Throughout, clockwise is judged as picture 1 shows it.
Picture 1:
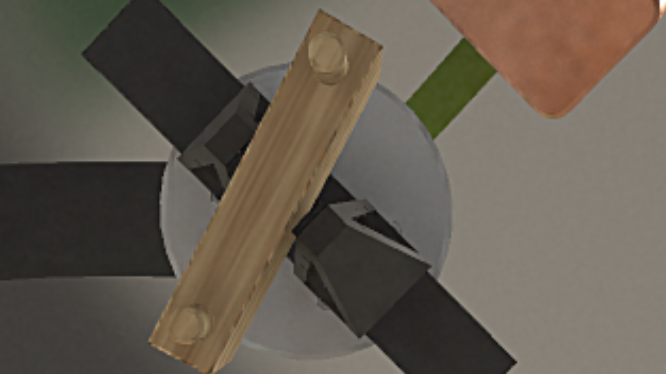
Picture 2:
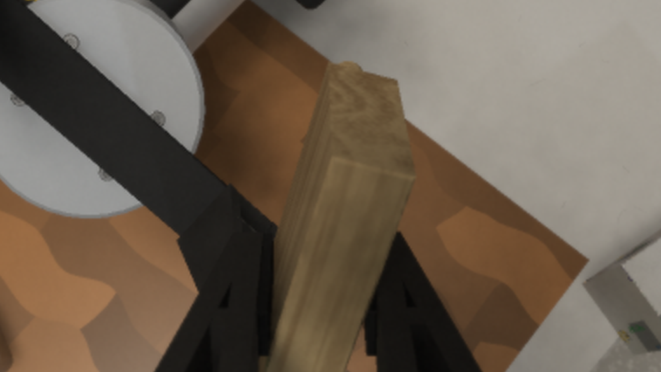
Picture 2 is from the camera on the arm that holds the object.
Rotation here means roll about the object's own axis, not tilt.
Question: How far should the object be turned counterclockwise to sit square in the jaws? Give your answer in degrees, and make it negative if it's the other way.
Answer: -15.9

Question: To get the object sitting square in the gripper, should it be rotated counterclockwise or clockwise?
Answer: clockwise
